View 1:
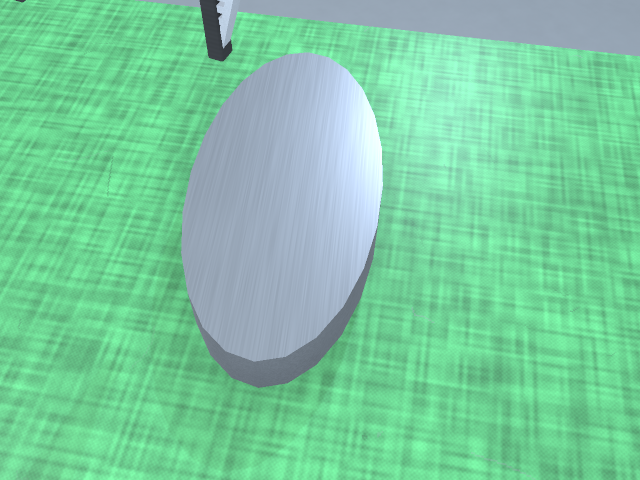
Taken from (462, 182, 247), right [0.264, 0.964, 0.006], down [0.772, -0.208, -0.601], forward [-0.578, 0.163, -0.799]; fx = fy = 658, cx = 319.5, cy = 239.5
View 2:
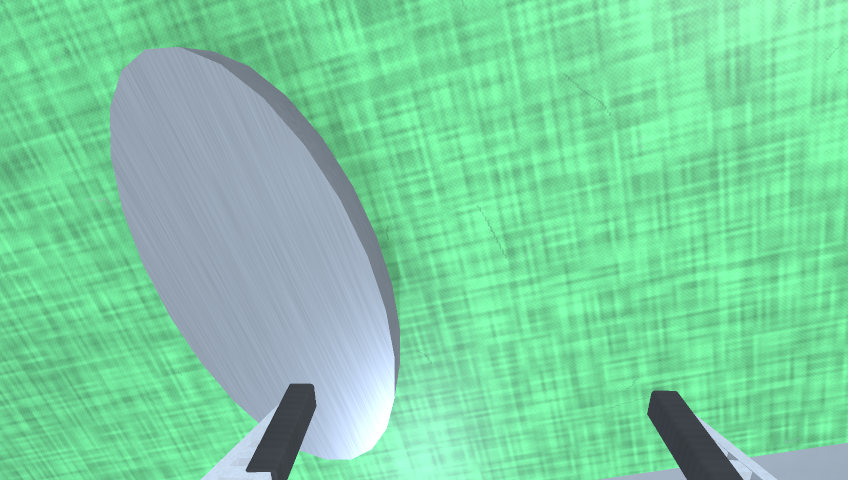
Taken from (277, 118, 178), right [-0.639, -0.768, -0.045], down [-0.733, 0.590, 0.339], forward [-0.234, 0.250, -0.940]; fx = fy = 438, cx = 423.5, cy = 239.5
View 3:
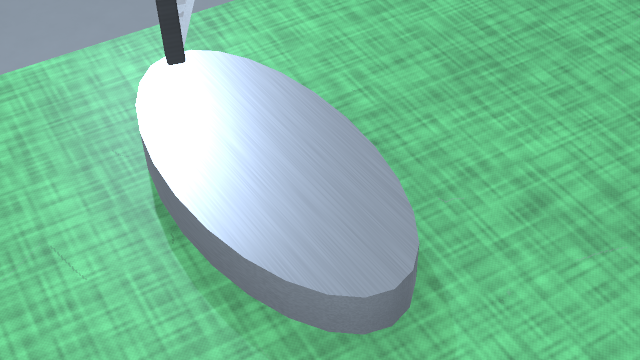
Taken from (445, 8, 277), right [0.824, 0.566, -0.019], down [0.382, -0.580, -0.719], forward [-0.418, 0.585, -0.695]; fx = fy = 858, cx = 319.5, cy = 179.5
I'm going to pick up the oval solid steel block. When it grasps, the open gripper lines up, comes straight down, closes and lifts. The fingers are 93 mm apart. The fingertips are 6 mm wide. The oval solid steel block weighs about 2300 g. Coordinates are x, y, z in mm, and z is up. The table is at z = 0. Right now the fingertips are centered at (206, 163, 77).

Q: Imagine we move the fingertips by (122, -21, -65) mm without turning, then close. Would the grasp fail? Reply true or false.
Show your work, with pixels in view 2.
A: Open fingertips: (165, 12) and (431, 7)
Their height above the table: 12 mm
Way in: clear.
Between the pads: nothing. They close 9 mm to the side of it.
Answer: true

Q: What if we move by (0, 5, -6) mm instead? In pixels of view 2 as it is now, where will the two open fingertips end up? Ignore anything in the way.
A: (308, 391) and (622, 397)

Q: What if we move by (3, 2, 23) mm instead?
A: (273, 456) and (679, 467)

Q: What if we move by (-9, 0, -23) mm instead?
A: (353, 367) and (632, 372)

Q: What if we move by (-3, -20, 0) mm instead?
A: (376, 366) and (723, 372)

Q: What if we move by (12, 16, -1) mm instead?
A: (248, 393) and (572, 400)

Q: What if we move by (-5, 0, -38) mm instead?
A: (353, 333) and (608, 337)

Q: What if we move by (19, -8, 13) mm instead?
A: (270, 365) and (660, 372)
